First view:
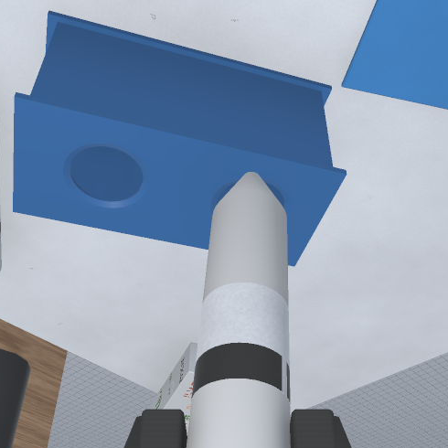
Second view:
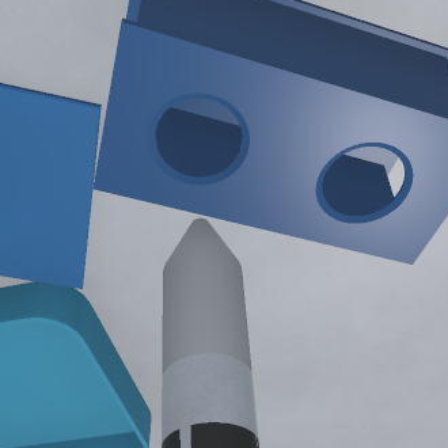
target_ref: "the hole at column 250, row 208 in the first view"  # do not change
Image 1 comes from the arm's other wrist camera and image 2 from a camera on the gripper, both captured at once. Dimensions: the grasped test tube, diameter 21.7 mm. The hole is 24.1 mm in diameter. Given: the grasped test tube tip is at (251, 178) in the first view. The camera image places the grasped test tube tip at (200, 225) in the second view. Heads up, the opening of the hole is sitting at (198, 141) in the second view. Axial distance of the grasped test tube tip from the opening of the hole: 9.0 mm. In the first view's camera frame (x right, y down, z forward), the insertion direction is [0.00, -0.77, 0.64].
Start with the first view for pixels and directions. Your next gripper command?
Tilt the grasped test tube's back end 2 degrees to the right and 4 degrees further from the camera, pivoting on its leading end. Shift the grasped test tube 22 mm further from the camera. Then slide it straight in.
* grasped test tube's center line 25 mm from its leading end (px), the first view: (248, 232)
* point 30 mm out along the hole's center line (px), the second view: (196, 209)
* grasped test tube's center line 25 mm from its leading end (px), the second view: (203, 289)
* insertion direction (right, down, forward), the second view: [0.00, -0.76, 0.64]
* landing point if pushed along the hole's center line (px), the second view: (200, 206)
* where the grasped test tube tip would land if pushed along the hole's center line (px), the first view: (251, 159)
